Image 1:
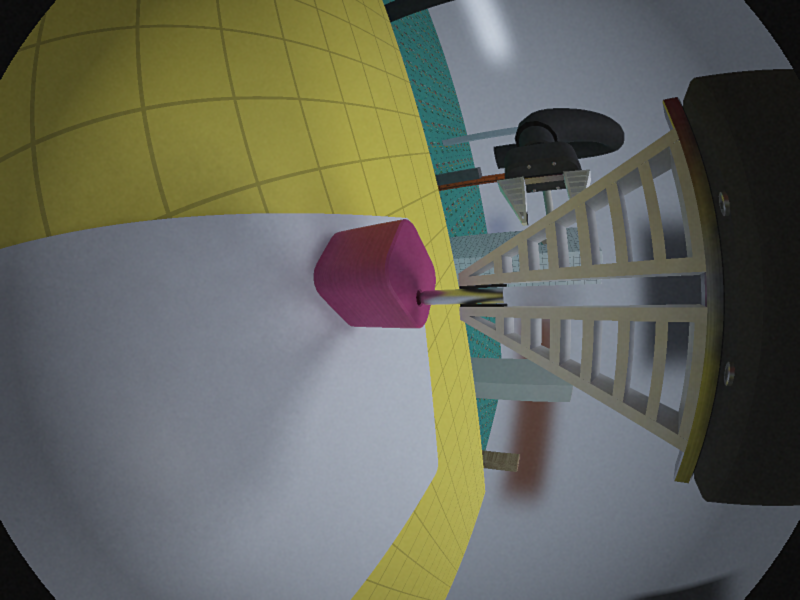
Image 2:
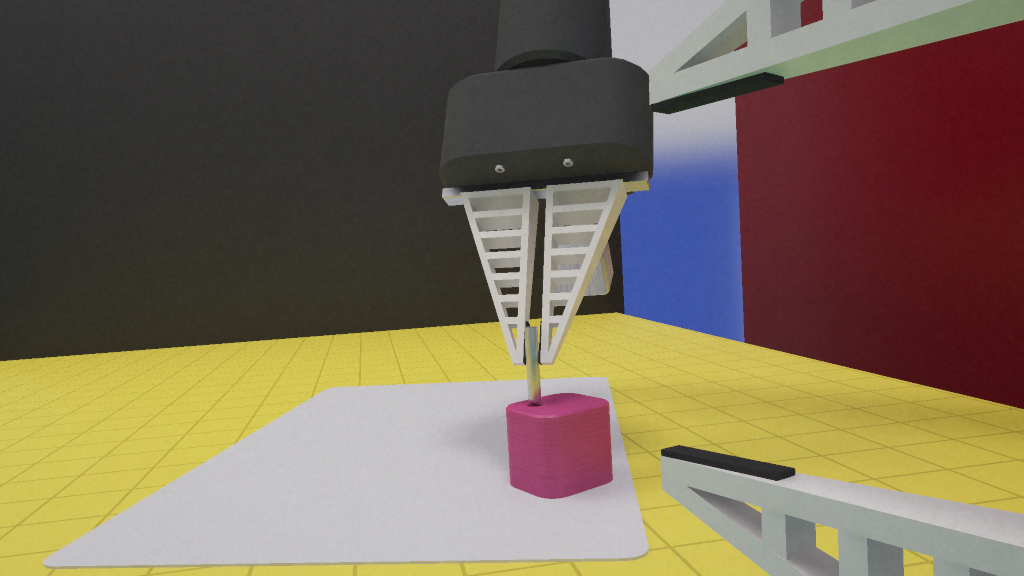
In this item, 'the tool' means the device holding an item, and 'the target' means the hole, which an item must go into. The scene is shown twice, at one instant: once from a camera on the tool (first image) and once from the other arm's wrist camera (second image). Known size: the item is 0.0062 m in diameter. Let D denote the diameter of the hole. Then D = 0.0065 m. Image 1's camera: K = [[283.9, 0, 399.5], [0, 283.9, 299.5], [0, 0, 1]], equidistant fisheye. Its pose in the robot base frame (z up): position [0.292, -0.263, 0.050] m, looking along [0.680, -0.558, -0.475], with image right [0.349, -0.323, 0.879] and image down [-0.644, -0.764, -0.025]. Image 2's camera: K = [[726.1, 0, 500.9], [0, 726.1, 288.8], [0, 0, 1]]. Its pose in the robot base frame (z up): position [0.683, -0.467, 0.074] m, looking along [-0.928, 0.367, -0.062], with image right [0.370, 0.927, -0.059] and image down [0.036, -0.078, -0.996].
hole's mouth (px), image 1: (420, 298)
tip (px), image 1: (420, 297)
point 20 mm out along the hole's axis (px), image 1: (464, 296)
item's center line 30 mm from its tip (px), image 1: (489, 295)
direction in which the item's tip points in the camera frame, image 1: [-0.88, 0.03, 0.47]
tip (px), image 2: (535, 404)
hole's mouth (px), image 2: (534, 404)
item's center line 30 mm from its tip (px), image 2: (531, 340)
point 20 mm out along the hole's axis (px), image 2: (532, 361)
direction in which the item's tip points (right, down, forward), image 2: [0.06, 1.00, 0.07]
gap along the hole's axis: 0.2 mm
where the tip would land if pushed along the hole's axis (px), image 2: (535, 404)
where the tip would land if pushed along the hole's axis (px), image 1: (419, 297)
